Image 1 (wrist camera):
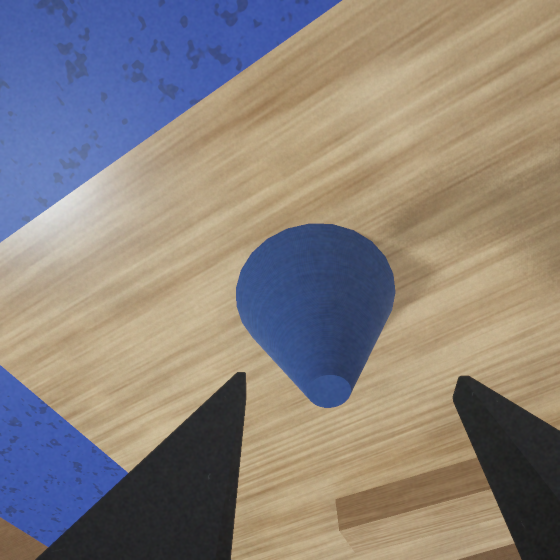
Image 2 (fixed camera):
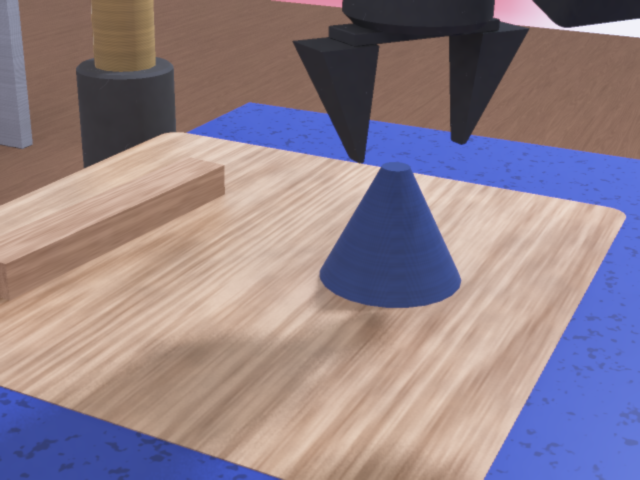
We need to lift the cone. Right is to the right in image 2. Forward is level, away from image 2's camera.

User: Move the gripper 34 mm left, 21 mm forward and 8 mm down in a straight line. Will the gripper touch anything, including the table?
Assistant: No
